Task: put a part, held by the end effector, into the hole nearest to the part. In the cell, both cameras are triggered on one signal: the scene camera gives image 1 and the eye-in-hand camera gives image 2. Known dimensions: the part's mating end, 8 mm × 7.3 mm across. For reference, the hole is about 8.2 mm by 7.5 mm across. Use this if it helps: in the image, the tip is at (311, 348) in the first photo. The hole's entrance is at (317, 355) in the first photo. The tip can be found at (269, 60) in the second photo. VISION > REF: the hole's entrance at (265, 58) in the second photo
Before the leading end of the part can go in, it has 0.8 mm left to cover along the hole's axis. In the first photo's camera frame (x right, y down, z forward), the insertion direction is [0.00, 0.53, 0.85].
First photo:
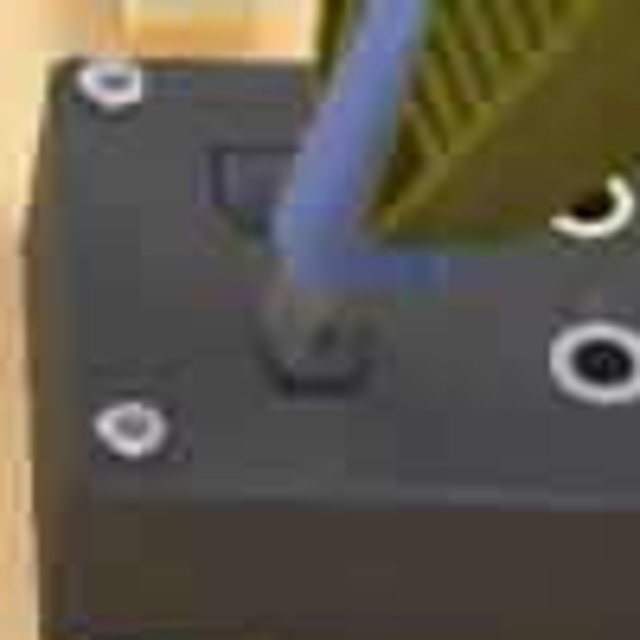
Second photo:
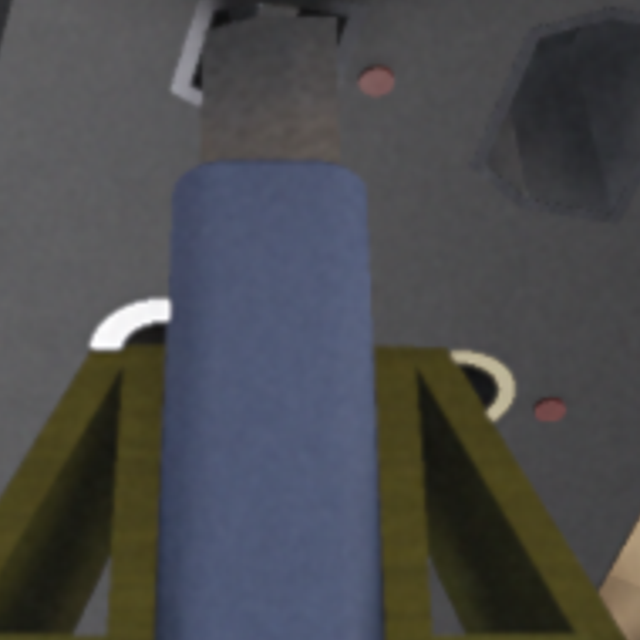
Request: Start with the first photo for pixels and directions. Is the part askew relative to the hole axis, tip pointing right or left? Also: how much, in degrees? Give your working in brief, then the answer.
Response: Tip at (311, 348)
10 mm back along its center line: (348, 269)
If it were straight, that would be at (328, 267)
The difference has a component of 20.1 px right
At about 11.78 px/mm, that's 20.1 / 11.78 = 1.7 mm
Its back end leans asin(1.7 / 10) = 10° that way, so its tip points left
Final answer: 10° left
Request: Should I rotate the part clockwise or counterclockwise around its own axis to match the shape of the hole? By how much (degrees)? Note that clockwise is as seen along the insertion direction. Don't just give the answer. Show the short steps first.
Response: Across its tip, its midline runs from (269, 351) to (353, 346)
Matched to the hole, that would run from (267, 341) to (355, 355)
So it's rolled about 15° counterclockwise
Final answer: 15° clockwise
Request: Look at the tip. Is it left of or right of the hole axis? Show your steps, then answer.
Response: Tip at (311, 348), hole at (317, 355)
Gap along the axis ≈ 0.8 mm
Pushed straight in, it lands at (309, 355)
Its miss has a component of 7.1 px left
Scale that way ≈ 11.6 px/mm
Offset = 7.1 / 11.6 = 0.6 mm
Final answer: left
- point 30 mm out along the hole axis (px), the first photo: (370, 105)
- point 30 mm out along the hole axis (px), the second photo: (293, 491)
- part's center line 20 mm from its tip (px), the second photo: (269, 372)
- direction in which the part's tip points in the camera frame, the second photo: [0.00, -0.71, 0.70]
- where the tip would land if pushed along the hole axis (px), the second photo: (268, 50)
